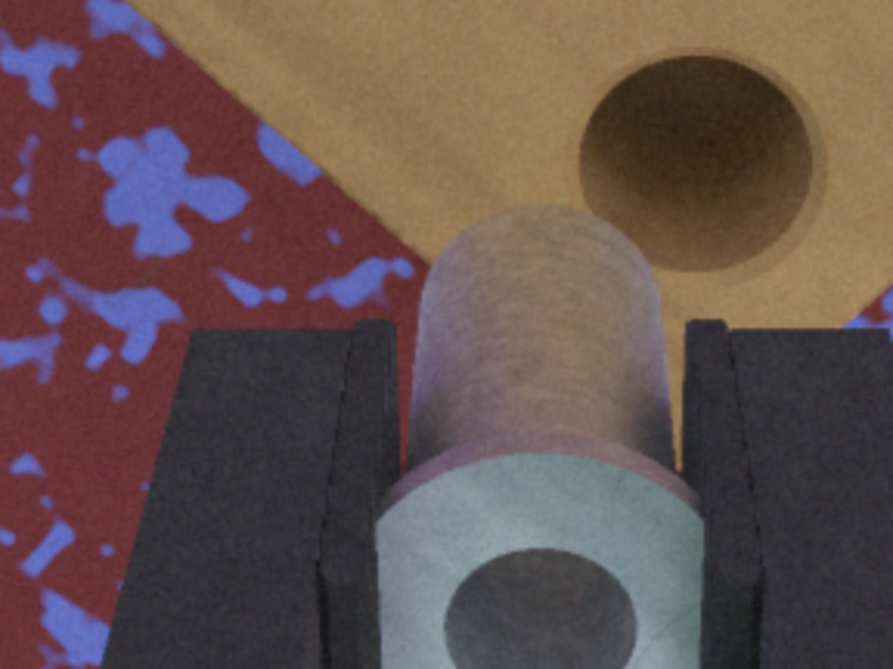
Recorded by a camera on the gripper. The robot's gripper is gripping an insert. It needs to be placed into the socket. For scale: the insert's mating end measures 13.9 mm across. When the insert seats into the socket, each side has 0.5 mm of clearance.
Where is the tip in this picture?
(540, 315)
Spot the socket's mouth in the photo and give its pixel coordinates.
(694, 172)
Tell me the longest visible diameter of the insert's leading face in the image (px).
240 px
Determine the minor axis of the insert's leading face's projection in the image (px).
215 px
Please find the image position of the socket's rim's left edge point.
(577, 163)
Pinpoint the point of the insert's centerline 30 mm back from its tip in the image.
(540, 597)
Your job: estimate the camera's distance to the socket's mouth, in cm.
15.6 cm
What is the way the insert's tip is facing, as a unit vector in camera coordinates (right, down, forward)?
[0.00, -0.50, 0.86]
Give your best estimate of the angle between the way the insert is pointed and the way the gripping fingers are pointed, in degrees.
0°
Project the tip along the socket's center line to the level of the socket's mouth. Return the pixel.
(557, 195)
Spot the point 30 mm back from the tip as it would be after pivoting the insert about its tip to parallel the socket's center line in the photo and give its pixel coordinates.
(502, 594)
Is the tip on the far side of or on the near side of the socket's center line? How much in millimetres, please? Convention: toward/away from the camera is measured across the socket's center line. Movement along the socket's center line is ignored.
Far side, 2.3 mm
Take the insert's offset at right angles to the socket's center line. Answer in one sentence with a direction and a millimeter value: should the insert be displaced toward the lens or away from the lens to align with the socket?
It should be displaced 2.3 mm toward the lens.
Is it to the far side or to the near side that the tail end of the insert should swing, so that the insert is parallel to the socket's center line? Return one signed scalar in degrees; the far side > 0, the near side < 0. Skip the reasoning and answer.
0
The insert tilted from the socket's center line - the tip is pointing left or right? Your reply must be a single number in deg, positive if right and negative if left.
-3
